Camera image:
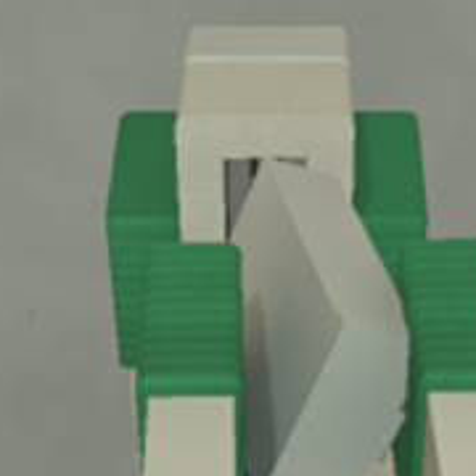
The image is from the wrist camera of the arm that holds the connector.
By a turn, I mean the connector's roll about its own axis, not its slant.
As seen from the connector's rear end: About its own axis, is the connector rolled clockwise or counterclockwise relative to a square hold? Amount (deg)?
Clockwise, 22.7 degrees
